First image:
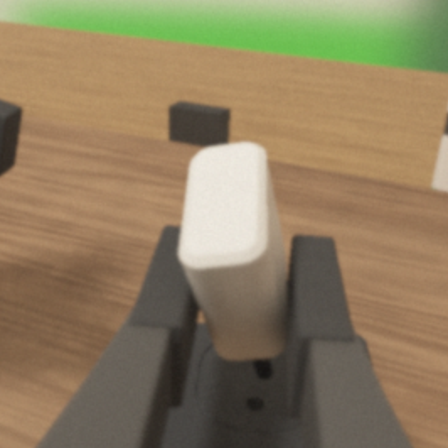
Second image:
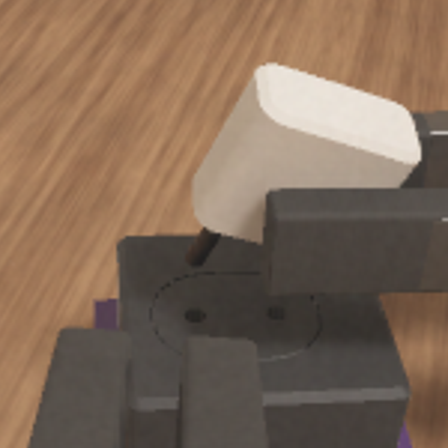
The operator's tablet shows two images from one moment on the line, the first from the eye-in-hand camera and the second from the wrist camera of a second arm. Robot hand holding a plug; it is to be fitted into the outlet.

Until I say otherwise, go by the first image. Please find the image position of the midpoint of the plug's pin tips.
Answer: (264,341)
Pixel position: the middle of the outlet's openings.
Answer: (255,379)
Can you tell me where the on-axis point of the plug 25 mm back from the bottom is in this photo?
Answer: (247,280)
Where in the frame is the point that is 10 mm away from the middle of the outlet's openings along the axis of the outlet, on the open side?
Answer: (258,348)
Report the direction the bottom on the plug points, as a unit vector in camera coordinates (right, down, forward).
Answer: [0.21, 0.68, 0.70]
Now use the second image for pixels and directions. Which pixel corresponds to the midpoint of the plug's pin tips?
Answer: (232,270)
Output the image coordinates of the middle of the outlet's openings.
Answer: (236,314)
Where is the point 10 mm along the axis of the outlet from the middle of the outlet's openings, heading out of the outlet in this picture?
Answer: (238,280)
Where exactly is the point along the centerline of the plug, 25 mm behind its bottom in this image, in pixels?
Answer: (281,199)
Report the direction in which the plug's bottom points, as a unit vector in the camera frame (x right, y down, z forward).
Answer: [-0.33, 0.54, 0.78]
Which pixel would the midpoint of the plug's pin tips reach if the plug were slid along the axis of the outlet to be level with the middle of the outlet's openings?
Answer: (229,310)
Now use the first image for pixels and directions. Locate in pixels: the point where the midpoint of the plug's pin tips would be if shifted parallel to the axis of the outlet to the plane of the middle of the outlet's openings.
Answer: (261,376)
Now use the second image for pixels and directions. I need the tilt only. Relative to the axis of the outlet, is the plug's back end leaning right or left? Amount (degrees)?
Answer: 22° right
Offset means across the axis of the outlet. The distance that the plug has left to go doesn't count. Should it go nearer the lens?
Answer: Yes
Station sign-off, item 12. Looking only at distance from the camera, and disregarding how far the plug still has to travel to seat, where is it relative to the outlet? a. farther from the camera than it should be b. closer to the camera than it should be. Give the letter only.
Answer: a
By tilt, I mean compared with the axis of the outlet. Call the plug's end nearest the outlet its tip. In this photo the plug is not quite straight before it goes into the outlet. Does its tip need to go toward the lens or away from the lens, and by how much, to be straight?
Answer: Toward the lens, 10°
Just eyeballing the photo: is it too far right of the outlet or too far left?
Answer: It's too far left.
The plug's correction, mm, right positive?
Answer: 2 mm
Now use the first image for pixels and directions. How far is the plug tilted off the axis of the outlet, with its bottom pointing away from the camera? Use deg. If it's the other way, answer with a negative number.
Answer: 21
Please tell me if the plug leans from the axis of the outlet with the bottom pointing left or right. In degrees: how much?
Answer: 12° right
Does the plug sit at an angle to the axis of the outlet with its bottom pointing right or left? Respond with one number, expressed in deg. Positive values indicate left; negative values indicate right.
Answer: -12
